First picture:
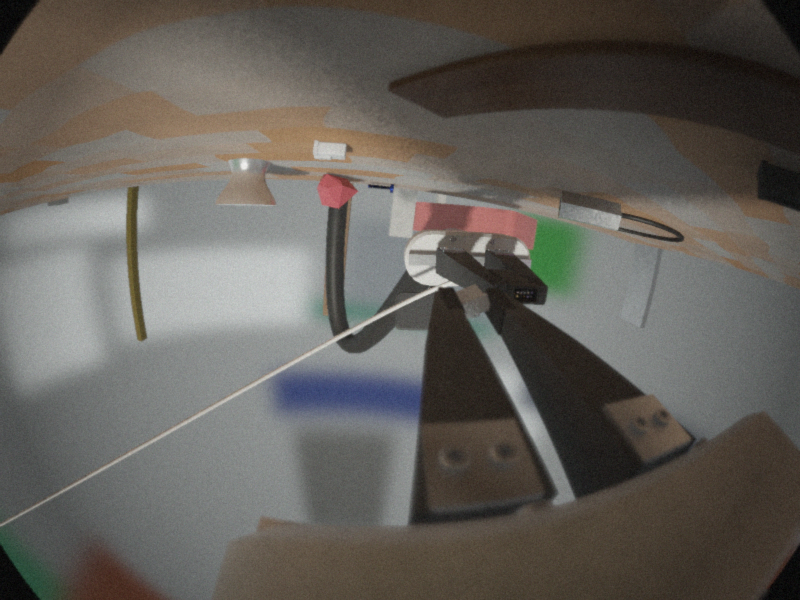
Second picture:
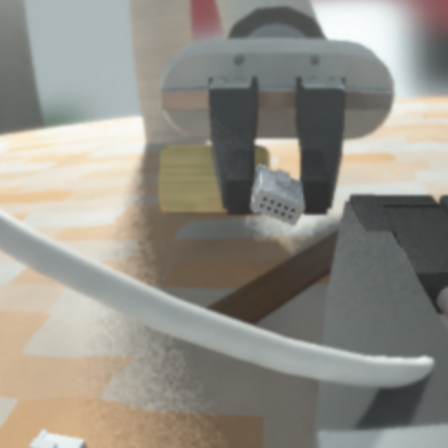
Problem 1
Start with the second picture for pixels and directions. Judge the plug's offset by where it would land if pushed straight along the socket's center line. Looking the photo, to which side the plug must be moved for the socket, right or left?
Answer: Right
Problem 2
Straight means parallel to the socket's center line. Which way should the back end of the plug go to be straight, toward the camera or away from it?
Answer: Away from the camera, by 3°.
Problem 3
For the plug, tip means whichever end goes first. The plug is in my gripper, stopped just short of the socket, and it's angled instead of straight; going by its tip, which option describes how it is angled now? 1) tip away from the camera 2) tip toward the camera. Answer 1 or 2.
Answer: 1
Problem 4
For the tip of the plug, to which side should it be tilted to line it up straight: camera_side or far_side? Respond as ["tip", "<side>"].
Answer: ["tip", "camera_side"]
